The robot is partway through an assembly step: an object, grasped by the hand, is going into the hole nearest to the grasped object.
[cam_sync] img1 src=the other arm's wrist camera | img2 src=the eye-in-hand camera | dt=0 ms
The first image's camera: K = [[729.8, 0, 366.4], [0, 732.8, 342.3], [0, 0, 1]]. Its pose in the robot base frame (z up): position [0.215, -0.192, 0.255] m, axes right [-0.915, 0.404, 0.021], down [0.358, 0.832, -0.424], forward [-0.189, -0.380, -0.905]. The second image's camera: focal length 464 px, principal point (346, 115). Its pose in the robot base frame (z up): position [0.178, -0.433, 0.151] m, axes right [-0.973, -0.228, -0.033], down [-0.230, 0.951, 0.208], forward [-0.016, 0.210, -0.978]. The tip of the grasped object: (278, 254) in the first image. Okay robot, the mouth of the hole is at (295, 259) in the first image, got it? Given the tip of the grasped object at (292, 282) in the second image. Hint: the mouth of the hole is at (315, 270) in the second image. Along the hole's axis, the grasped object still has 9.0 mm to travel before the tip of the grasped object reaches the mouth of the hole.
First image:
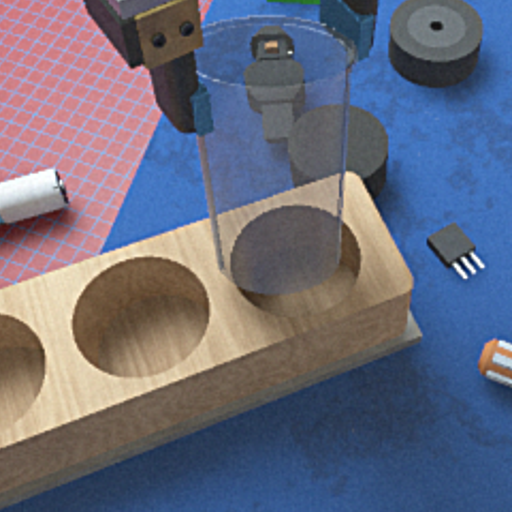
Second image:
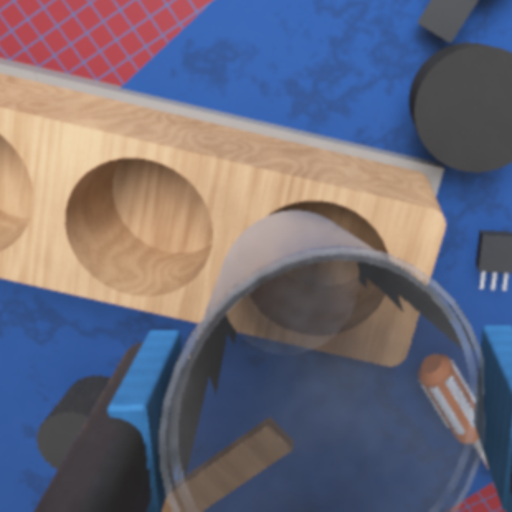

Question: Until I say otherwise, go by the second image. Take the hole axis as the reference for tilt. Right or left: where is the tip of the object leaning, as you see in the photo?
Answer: left
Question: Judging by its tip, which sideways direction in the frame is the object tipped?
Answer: Left
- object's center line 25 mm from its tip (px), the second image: (300, 307)
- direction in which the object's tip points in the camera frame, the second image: [-0.21, 0.07, 0.98]
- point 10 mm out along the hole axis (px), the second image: (312, 286)
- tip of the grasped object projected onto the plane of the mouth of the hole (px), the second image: (296, 268)
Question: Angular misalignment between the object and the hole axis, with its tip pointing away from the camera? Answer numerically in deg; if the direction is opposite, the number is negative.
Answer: +19
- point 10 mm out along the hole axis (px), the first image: (294, 245)
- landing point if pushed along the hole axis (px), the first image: (280, 266)
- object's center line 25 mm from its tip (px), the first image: (276, 200)
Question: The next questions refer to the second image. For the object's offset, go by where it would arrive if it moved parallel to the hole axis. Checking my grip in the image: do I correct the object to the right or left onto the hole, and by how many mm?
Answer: Right, 7.0 mm
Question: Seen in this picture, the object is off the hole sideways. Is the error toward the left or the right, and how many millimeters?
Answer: Toward the left, 7.0 mm
